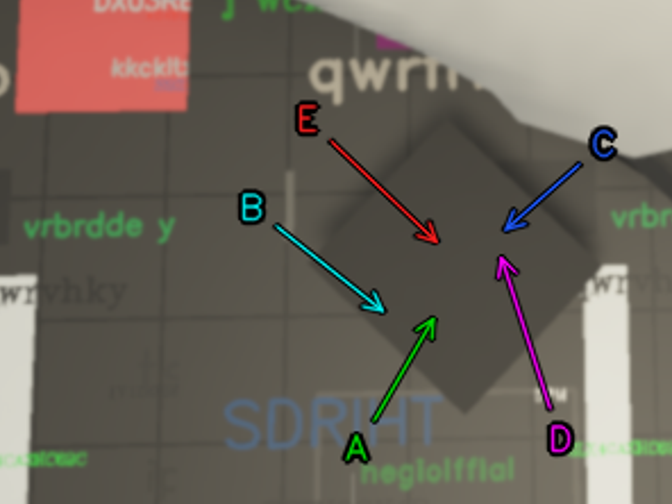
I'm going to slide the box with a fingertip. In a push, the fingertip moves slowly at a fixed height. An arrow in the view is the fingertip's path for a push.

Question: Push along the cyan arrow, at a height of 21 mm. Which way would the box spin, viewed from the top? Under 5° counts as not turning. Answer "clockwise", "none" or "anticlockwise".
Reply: anticlockwise
